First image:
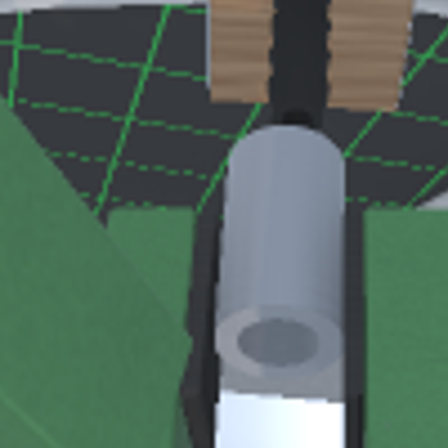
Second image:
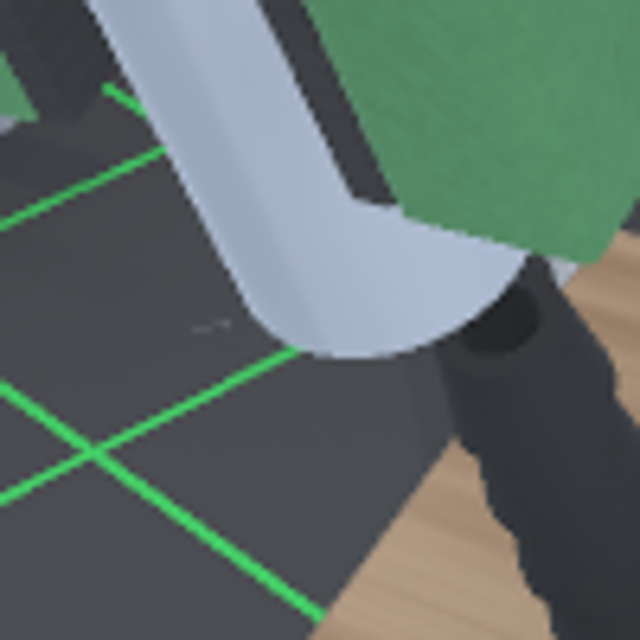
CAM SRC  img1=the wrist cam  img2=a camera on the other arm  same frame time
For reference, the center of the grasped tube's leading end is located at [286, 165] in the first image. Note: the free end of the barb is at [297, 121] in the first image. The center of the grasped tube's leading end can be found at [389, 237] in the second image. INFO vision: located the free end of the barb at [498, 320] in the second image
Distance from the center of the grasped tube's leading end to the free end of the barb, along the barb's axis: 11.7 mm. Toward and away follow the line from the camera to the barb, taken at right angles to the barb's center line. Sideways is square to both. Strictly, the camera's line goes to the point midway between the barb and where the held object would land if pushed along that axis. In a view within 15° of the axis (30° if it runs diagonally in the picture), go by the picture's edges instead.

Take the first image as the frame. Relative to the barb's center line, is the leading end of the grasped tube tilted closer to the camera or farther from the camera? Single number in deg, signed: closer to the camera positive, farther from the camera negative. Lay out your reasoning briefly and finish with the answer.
If it were straight, the grasped tube would be seen about 47° from end-on
It's seen about 47° from end-on
Its rear end leans 47 - 47 = 0°
So: 0
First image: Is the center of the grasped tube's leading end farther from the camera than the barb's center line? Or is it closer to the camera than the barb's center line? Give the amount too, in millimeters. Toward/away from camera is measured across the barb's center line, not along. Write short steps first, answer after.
The first image: leading end at [286, 165], barb at [297, 121]
The second image: leading end at [389, 237], barb at [498, 320]
Let g be the gap along the axis, d the offset away from the first image's camera, and s the offset to the right in the first image
s ≈ -1.0 mm
In the first image it looks 5.1 mm out along the axis: 0.7 g + 0.71 d = 5.1
In the second image it looks -2.7 mm across the axis (right is positive): 0.78 d - 0.62 s = -2.7
Solving: g = 11.6 mm, d = -4.3 mm
So: closer, 4.3 mm
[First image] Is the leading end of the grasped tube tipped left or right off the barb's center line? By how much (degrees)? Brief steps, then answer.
Leading end at [286, 165]
20 mm back along its center line: [280, 303]
If it were straight, that would be at [280, 303]
The difference has a component of 0.0 px left
At about 9.47 px/mm, that's 0.0 / 9.47 = 0.0 mm
Its rear end leans asin(0.0 / 20) = 0° that way
So: 0 degrees
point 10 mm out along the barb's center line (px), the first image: [295, 180]
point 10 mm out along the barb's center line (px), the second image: [435, 183]
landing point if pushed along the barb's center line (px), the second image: [466, 398]
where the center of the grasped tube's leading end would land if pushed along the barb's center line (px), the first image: [290, 95]
